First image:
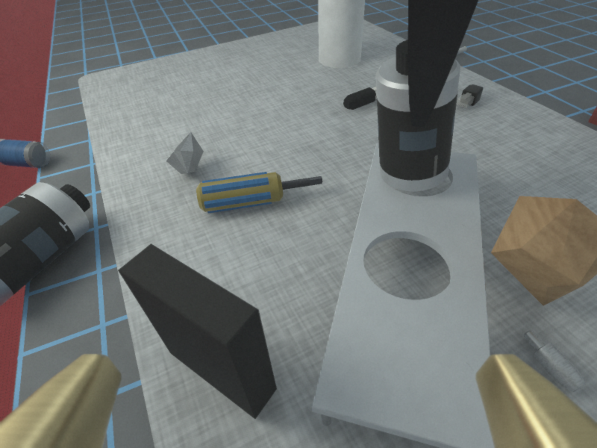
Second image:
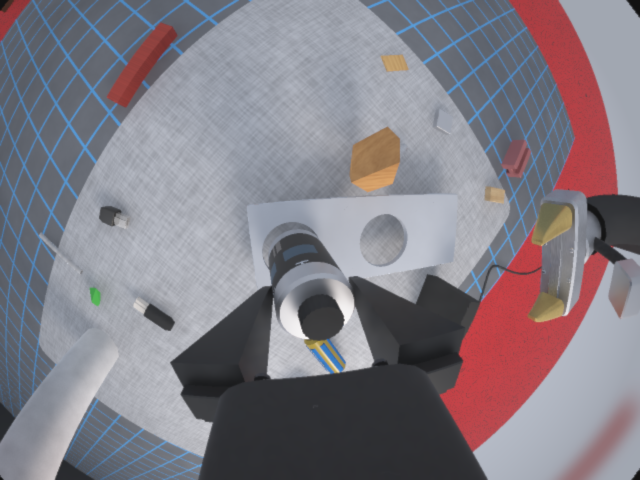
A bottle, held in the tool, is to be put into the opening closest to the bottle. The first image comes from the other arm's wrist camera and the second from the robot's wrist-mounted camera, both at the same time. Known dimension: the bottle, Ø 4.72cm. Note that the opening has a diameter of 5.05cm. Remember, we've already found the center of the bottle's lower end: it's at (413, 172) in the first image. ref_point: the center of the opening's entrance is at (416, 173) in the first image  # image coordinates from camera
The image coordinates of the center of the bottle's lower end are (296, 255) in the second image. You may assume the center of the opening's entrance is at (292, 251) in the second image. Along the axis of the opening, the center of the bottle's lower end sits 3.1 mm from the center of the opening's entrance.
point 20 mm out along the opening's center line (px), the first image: (421, 150)
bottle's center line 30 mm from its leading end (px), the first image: (414, 136)
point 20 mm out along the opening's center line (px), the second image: (294, 258)
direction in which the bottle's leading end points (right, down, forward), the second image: [-0.23, -0.37, 0.90]
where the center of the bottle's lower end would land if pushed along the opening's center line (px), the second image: (295, 254)
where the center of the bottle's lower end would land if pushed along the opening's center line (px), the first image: (412, 175)
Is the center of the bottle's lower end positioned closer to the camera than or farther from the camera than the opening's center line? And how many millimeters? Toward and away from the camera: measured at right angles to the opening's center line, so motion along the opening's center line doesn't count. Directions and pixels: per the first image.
closer, 3.0 mm
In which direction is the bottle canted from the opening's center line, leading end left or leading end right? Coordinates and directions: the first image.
right
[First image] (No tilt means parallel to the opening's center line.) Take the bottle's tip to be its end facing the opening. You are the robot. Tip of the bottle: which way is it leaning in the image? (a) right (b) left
a
